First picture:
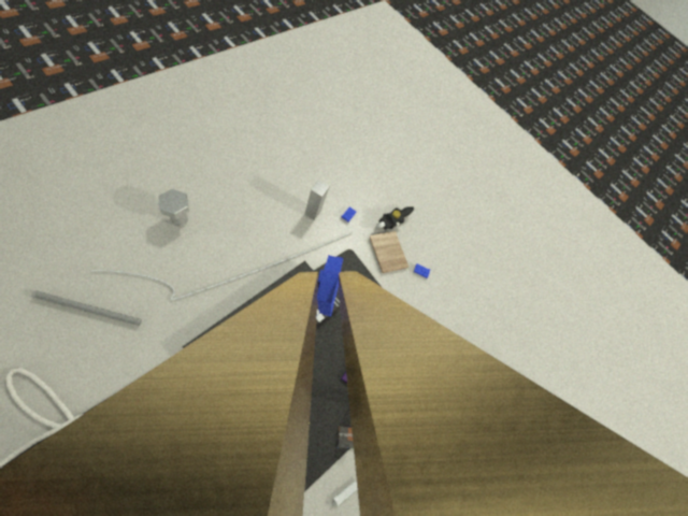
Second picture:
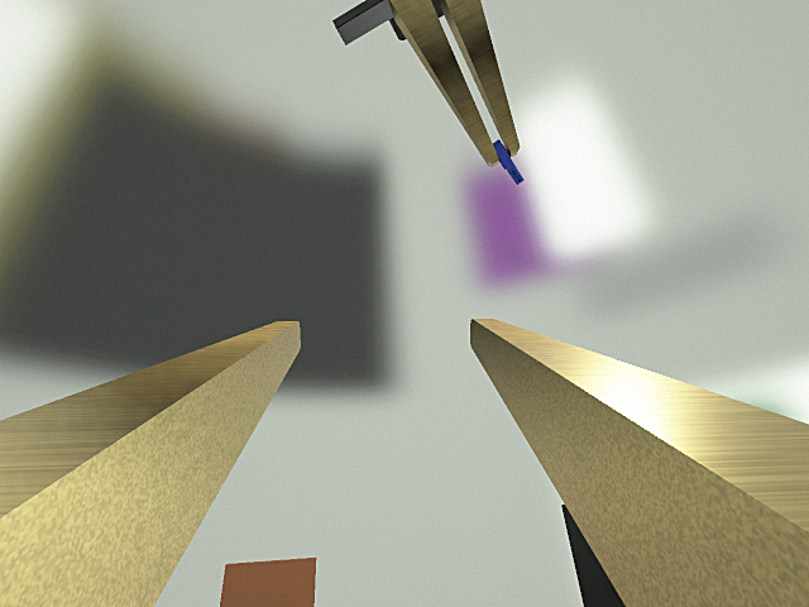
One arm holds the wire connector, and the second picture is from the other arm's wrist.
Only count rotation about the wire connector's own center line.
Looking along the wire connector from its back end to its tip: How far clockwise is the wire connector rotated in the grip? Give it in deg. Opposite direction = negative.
15
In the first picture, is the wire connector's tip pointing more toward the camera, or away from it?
away
